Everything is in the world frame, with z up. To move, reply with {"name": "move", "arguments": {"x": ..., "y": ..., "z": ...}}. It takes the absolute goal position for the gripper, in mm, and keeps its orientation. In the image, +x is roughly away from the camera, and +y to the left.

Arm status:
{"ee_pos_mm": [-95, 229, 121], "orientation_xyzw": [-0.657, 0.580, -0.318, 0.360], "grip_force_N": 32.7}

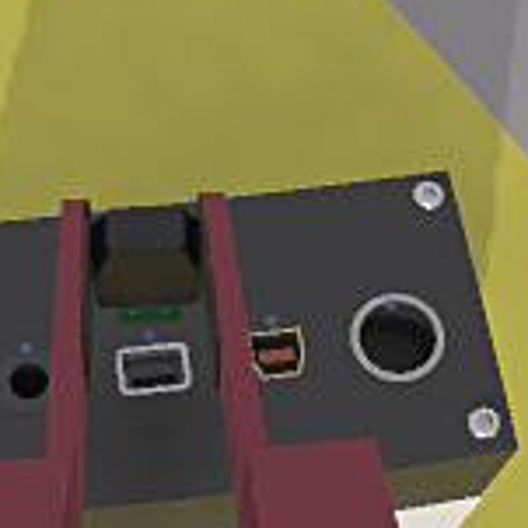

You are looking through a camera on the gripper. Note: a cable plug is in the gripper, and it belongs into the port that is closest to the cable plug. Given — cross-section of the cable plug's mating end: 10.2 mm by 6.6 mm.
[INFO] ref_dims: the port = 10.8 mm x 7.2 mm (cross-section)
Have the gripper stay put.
{"name": "move", "arguments": {"x": -95, "y": 229, "z": 121}}

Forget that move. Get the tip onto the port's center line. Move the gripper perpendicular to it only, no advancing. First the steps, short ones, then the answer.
Now at [-95, 229, 121]
Move by [-2, -1, 0]
x: -95 - 2 = -97
y: 229 - 1 = 228
z: 121 + 0 = 121
Answer: {"name": "move", "arguments": {"x": -97, "y": 228, "z": 121}}
